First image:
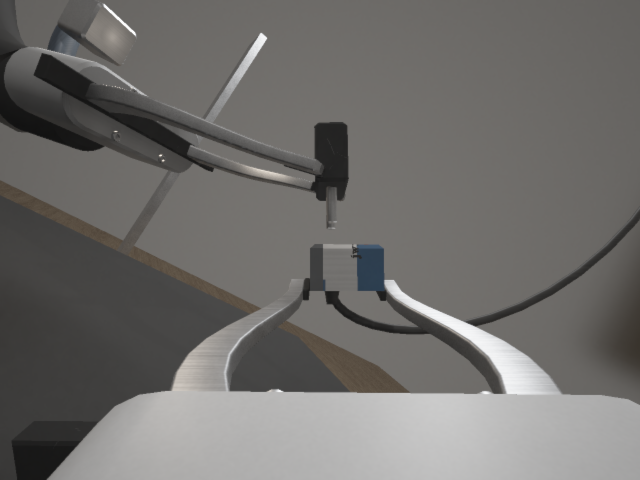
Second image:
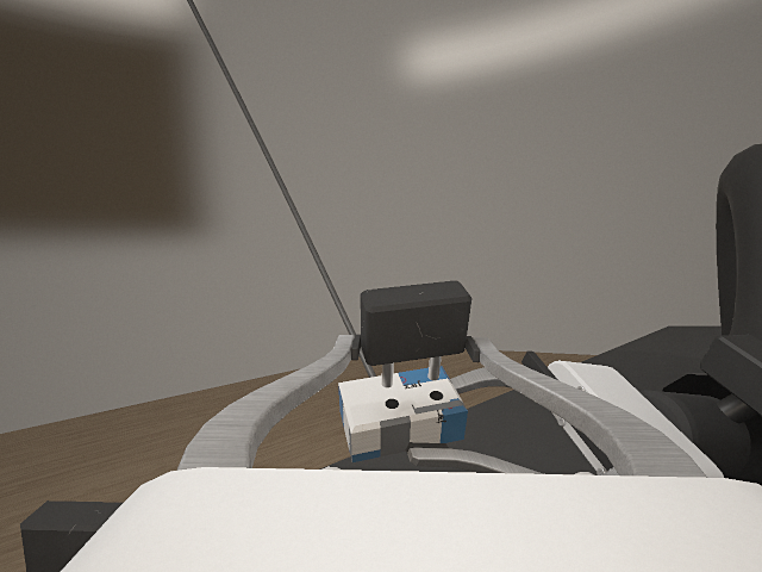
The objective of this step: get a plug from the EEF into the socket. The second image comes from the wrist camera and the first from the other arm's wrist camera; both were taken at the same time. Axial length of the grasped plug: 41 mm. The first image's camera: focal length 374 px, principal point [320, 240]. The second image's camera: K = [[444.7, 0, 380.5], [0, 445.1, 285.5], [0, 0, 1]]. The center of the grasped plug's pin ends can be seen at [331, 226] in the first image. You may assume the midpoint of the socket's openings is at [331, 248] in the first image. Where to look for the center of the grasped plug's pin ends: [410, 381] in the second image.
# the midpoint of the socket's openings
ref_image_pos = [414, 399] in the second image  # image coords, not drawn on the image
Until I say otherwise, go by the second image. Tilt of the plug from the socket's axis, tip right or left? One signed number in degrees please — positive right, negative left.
-0.5
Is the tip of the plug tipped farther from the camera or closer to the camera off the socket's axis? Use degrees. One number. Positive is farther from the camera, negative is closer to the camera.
+0.7
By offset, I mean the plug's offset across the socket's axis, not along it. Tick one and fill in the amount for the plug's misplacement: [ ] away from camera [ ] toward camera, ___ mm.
Toward camera, 0.8 mm
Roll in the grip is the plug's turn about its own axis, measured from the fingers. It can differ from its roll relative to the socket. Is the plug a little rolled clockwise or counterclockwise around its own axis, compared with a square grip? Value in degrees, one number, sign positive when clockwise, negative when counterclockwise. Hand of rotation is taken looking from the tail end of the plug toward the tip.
-14.0
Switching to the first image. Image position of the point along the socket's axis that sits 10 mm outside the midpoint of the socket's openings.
[331, 226]
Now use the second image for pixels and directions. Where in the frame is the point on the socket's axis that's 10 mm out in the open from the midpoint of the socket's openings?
[415, 380]
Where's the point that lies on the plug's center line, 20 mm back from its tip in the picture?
[413, 340]
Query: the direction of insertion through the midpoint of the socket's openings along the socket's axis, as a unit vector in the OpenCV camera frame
[-0.01, 0.87, 0.50]
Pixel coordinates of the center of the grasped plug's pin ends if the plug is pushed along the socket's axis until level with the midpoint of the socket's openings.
[409, 400]
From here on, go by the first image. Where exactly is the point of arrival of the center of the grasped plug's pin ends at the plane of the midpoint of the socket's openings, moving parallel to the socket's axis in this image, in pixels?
[331, 249]
